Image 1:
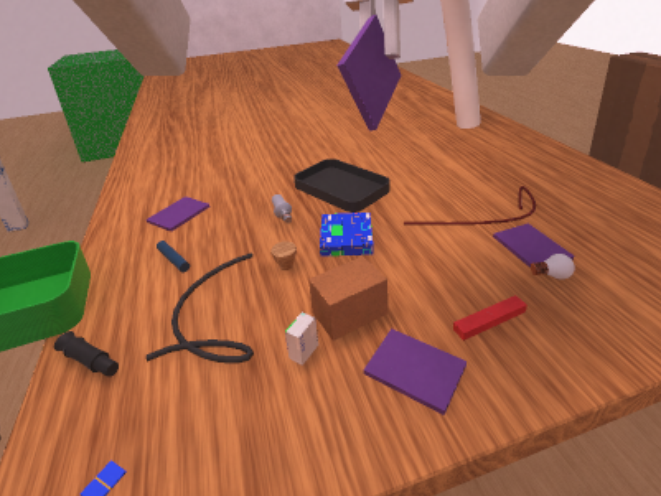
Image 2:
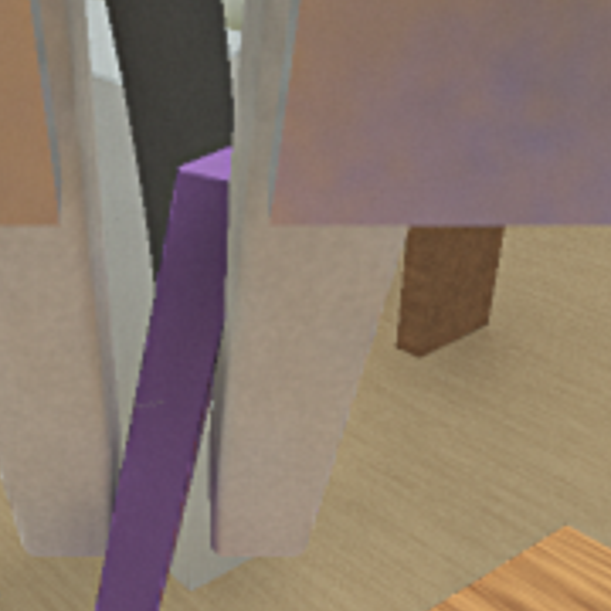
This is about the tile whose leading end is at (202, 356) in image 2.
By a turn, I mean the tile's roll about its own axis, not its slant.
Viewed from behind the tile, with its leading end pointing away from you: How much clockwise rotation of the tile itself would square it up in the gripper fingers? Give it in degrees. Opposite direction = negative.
-12
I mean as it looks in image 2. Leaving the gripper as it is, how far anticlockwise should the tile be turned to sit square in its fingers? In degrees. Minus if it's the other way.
12
